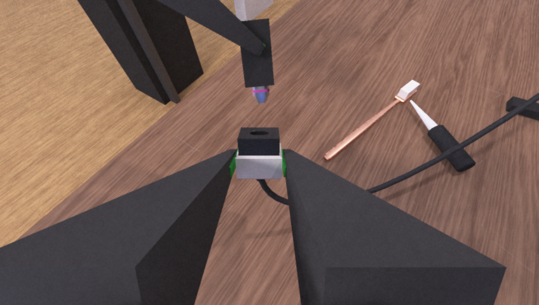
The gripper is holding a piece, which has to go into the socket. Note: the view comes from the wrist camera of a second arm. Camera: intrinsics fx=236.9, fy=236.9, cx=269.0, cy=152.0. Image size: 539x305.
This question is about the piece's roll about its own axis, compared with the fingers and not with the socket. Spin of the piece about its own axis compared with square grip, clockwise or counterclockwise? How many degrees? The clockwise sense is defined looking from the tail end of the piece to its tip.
Can't tell exactly from this view: probably between 21° clockwise and 7° counterclockwise. A closer look or another angle would help.
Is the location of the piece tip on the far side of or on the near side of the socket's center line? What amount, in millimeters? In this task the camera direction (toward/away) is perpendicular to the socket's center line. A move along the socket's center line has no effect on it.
0.1 mm to the near side
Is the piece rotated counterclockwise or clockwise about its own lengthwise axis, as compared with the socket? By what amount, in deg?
Unclear from this view: probably between 8° clockwise and 19° counterclockwise. A closer look or another angle would help.
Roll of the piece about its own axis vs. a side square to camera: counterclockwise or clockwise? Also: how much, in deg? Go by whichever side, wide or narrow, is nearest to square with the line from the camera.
Can't tell exactly from this view: probably between 25° clockwise and 3° counterclockwise. I'd look again from closer, or from another side.
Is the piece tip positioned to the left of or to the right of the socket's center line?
Right
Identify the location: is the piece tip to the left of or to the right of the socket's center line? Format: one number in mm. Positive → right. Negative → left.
1.6
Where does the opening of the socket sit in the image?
(259, 132)
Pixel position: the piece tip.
(261, 102)
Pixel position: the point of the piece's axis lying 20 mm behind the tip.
(257, 61)
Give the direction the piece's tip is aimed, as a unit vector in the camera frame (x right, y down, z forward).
[0.09, 0.92, 0.37]
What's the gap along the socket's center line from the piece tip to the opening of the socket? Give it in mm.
16.7 mm
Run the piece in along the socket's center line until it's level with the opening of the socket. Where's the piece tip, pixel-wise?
(262, 132)
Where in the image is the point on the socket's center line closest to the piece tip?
(258, 102)
